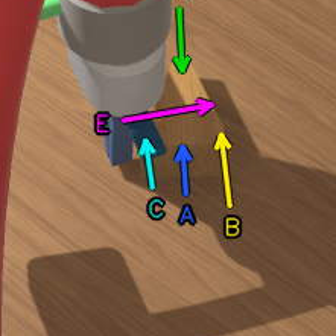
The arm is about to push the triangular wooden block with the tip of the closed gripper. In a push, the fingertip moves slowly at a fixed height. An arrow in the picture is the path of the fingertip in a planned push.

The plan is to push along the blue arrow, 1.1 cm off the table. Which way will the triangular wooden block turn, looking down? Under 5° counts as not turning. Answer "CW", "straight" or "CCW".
straight
